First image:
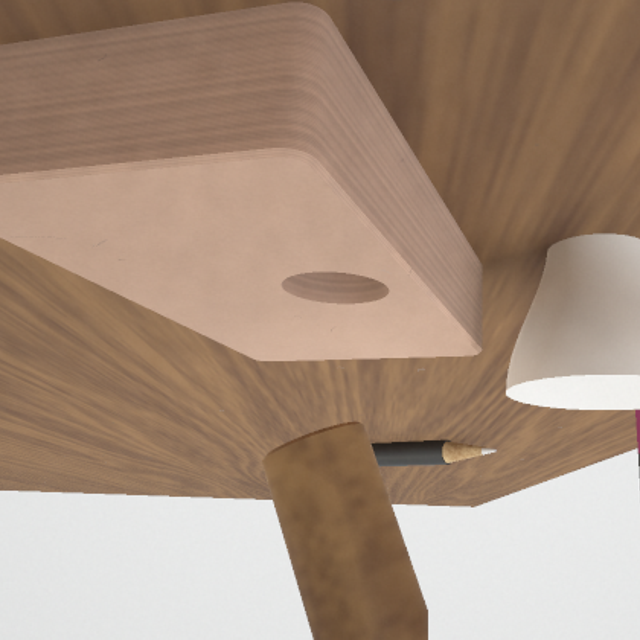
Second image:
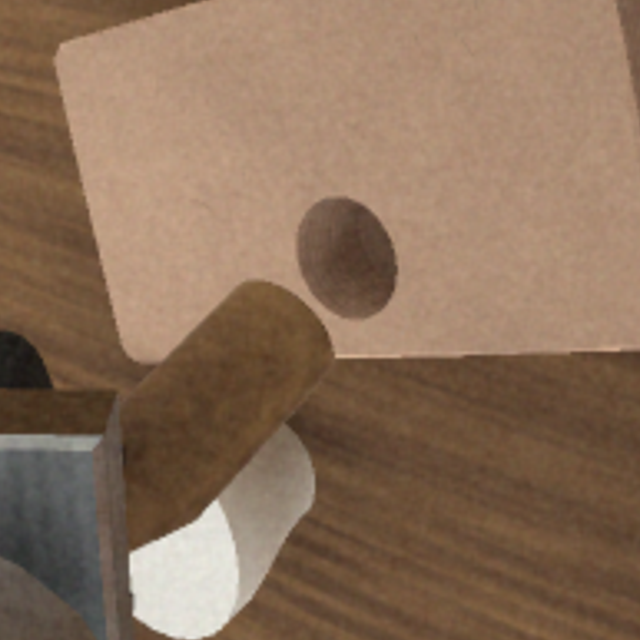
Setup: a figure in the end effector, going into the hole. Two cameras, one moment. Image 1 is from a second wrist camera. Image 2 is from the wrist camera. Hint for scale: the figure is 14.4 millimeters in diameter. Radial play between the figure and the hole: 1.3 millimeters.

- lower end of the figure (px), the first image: [312, 440]
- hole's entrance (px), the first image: [335, 288]
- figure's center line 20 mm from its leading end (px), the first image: [361, 592]
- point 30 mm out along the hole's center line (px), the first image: [320, 488]
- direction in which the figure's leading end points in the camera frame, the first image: [-0.35, -0.87, 0.34]
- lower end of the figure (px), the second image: [285, 327]
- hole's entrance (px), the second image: [345, 258]
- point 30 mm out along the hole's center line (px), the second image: [187, 323]
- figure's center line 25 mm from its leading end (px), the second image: [145, 474]
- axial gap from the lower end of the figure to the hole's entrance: 24.5 mm
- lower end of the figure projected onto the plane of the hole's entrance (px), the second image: [408, 271]
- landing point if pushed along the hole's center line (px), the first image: [326, 267]
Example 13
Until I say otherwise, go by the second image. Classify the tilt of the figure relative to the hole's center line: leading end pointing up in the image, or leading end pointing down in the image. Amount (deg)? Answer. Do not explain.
up, 19 deg
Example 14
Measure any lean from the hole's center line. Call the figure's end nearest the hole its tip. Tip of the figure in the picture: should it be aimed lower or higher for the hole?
lower
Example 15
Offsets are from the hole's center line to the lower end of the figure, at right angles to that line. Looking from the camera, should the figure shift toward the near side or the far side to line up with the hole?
Far side
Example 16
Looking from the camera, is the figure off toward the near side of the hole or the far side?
Near side
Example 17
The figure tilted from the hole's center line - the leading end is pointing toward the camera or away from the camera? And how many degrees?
toward, 11 deg
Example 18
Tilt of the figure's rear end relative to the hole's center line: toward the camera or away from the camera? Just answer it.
away
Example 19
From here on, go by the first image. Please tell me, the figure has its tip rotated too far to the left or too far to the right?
Too far to the left.
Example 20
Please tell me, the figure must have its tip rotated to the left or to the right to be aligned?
To the right.
